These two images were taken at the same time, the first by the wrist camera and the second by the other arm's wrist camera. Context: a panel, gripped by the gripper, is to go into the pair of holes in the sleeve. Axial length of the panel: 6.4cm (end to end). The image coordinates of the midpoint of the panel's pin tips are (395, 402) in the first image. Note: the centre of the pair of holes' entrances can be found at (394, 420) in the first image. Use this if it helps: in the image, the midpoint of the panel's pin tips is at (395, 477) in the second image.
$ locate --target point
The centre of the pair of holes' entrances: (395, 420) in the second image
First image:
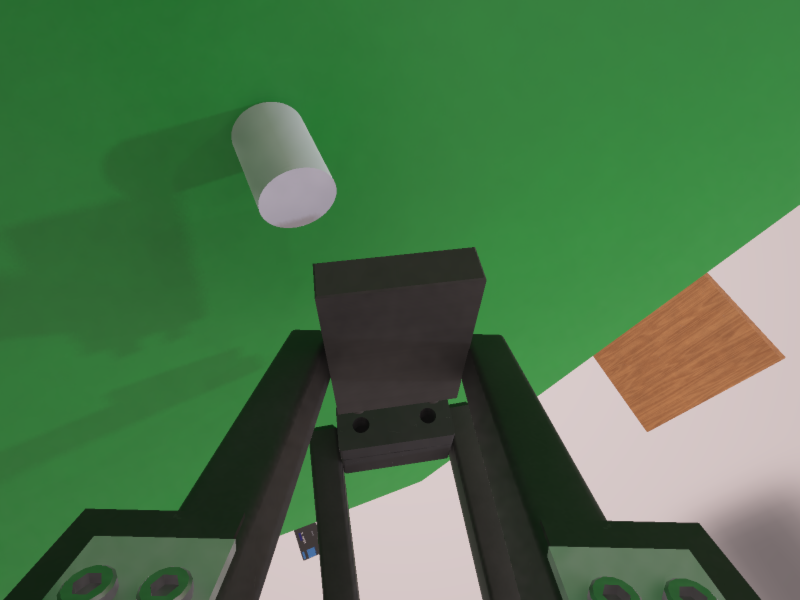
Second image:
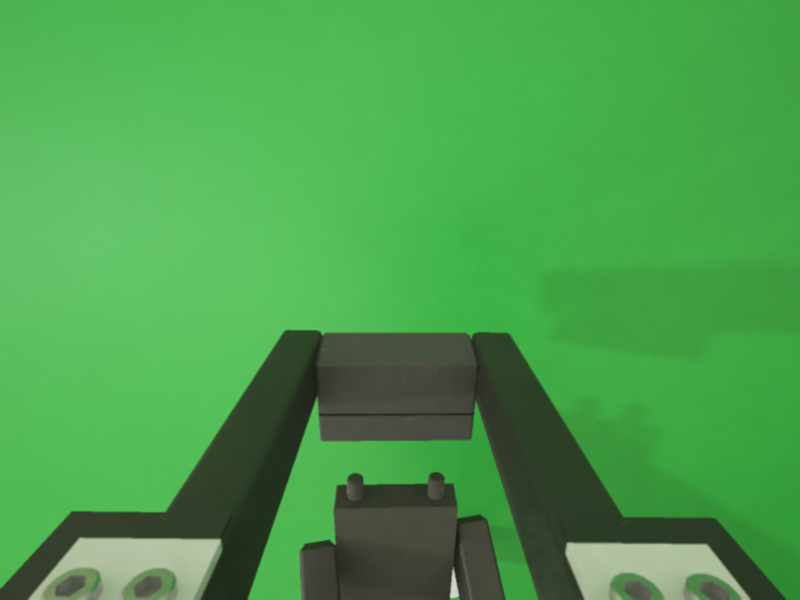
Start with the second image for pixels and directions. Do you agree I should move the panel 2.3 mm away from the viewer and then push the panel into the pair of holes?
Yes. It's already straight, so go ahead.

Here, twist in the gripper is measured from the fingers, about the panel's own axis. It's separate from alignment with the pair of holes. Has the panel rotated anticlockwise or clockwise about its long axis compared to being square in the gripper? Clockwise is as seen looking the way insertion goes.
anticlockwise
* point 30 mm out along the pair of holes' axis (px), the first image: (395, 378)
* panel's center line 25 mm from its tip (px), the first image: (396, 362)
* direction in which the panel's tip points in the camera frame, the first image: [-0.02, 0.61, 0.79]
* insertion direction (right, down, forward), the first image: [-0.02, 0.62, 0.79]
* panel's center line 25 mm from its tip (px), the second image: (395, 537)
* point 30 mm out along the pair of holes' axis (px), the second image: (394, 499)
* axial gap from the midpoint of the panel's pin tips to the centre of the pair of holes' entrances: 18.7 mm
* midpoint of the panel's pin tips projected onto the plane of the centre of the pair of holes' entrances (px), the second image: (396, 426)
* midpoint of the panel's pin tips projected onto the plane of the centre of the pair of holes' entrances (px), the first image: (394, 426)
